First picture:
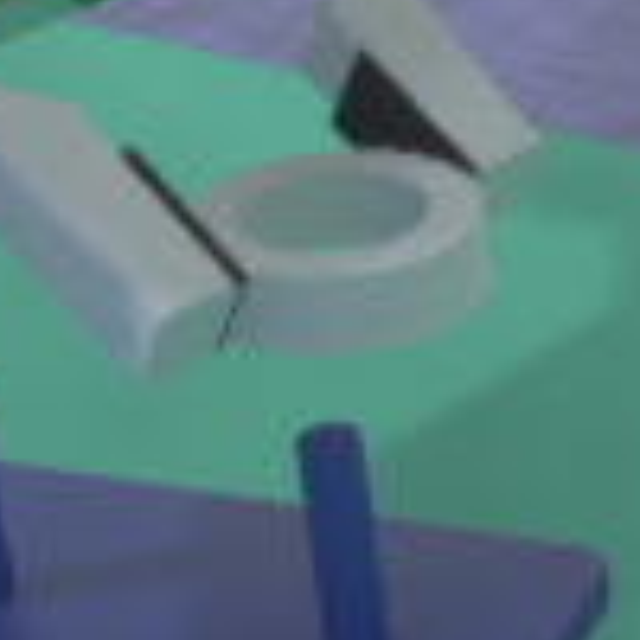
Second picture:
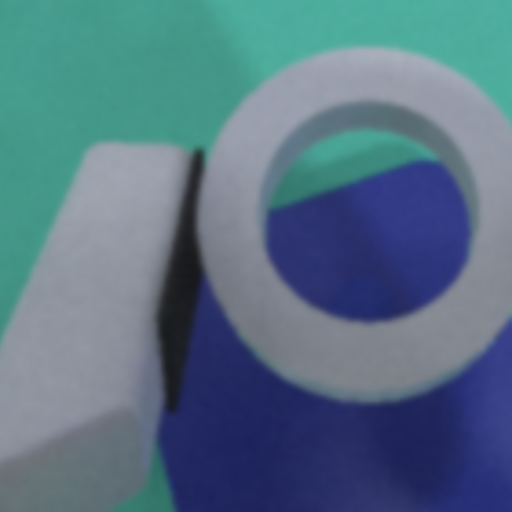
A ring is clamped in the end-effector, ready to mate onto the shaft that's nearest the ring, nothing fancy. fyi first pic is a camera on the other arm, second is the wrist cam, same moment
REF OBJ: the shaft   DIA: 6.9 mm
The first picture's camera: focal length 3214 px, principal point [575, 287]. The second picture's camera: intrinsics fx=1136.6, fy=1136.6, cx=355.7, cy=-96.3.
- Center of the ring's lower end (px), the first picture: [339, 288]
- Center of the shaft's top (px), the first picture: [328, 439]
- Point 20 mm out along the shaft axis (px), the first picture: [303, 263]
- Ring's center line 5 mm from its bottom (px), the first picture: [335, 242]
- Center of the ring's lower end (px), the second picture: [367, 230]
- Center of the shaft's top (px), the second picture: [364, 311]
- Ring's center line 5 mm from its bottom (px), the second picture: [368, 216]
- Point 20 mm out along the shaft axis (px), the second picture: [376, 272]
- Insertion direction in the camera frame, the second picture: [-0.05, 0.49, 0.87]
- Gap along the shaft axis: 18.1 mm
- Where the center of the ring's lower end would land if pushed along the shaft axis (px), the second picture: [358, 271]
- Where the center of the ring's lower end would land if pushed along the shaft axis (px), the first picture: [361, 448]
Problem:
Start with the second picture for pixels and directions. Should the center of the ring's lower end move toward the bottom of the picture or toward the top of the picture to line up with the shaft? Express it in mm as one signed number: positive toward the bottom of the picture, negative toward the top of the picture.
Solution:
4.1
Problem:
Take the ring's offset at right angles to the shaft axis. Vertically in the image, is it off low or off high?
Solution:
High
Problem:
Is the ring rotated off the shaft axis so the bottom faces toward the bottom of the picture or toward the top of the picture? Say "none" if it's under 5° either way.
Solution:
none
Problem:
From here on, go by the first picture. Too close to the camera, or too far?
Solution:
Too close.
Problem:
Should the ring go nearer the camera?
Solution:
No
